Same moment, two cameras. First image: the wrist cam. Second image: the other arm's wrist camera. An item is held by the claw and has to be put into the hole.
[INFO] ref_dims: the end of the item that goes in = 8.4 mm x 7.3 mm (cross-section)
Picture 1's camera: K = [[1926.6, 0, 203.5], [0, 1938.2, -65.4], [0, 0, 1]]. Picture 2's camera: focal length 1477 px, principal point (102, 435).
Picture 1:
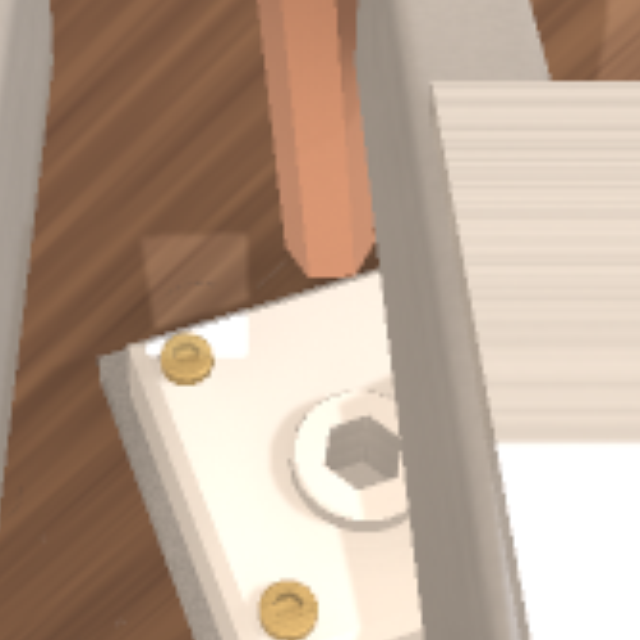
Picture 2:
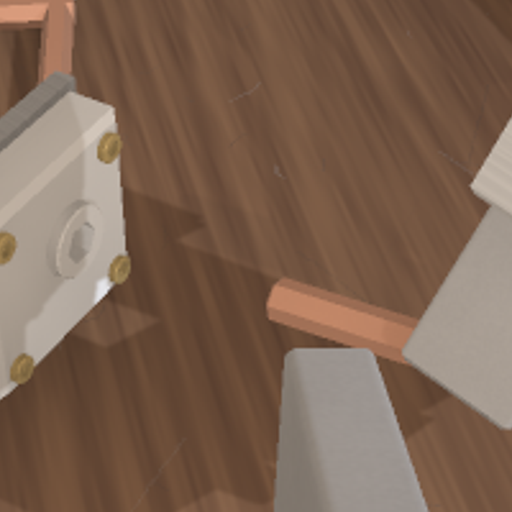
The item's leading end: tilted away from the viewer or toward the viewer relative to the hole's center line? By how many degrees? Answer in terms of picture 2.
toward, 4 degrees

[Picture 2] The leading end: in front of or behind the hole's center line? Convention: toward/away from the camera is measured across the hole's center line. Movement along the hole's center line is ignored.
behind

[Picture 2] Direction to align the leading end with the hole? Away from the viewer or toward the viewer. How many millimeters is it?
toward, 4.2 mm

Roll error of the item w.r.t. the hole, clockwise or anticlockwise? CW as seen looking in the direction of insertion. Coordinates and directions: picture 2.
clockwise

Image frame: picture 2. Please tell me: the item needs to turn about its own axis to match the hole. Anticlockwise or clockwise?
anticlockwise

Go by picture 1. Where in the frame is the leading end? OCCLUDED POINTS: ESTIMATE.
(330, 247)

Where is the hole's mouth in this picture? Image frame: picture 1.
(363, 452)

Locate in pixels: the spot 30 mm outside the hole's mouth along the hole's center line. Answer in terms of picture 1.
(381, 296)

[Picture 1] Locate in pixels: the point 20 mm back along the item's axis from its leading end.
(319, 117)

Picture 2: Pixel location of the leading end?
(273, 297)

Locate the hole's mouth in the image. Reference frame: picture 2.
(81, 242)

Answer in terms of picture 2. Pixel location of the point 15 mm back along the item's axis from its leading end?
(347, 321)

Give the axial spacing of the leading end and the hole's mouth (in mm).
40.7 mm

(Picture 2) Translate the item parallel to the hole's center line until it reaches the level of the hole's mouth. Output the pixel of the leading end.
(98, 227)

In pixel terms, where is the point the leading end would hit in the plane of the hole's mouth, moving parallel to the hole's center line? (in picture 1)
(313, 466)
